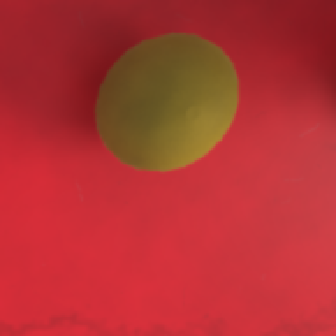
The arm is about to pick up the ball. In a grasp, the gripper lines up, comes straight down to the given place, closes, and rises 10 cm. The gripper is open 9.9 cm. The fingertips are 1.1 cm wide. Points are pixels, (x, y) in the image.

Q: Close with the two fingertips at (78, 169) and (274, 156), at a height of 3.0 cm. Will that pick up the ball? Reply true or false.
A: false
